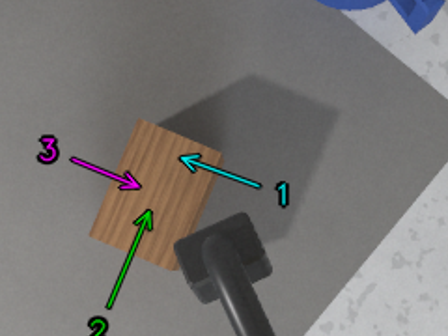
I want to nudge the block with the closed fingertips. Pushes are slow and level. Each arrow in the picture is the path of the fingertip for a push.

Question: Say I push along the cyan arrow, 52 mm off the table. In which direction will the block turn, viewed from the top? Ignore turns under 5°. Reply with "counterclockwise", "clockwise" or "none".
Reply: counterclockwise
